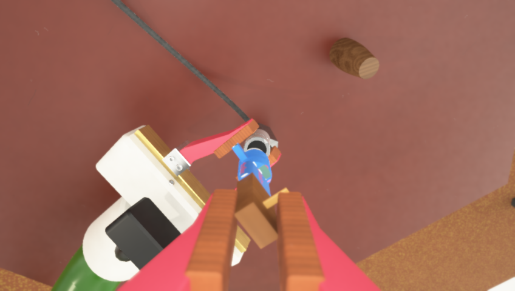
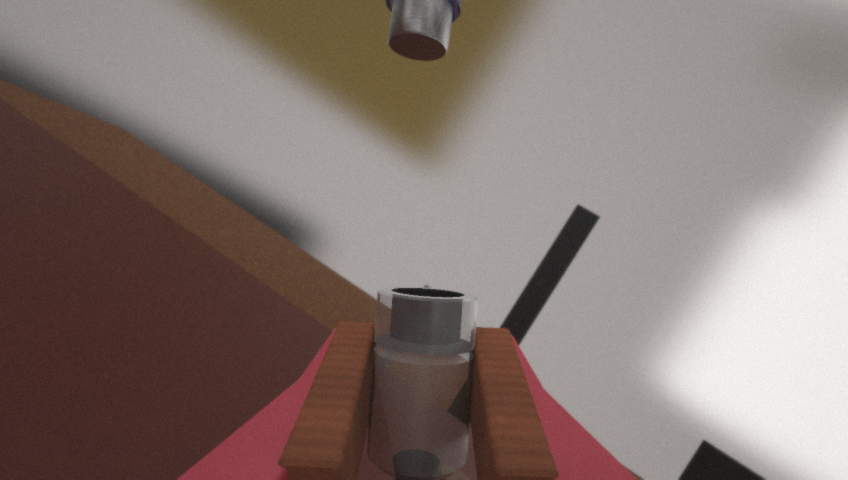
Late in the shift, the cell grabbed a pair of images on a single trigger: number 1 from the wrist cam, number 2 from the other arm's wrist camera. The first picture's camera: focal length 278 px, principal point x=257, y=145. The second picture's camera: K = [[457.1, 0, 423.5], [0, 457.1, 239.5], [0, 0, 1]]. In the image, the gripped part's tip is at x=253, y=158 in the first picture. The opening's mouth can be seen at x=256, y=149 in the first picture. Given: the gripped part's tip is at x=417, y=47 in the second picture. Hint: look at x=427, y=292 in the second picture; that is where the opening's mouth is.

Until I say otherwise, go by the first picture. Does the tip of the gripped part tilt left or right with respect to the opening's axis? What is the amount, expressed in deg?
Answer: Left, 3.9 degrees
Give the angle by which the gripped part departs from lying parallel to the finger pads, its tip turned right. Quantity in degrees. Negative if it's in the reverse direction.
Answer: -2.5
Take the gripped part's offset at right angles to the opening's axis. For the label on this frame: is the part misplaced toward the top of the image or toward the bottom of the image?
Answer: Top
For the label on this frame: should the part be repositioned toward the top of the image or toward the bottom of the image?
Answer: Bottom
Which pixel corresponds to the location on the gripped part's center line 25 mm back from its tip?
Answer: x=254, y=178
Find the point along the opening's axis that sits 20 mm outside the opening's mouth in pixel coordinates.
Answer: x=255, y=158
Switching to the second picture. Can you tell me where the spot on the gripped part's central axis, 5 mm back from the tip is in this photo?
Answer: x=421, y=21
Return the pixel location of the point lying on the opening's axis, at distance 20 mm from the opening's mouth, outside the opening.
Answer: x=435, y=176
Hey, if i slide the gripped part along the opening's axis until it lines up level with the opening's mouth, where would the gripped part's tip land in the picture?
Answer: x=400, y=287
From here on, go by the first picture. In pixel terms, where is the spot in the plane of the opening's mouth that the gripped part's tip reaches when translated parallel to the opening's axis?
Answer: x=257, y=139
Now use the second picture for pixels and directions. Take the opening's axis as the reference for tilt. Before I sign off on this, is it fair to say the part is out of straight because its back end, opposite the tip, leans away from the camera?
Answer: Yes
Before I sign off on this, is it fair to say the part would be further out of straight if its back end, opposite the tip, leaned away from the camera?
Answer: Yes
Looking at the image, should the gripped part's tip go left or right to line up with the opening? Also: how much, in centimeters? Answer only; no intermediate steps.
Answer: Right, 0.49 cm
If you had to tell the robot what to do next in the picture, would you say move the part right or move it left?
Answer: I'd say move it right.
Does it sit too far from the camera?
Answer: Yes.
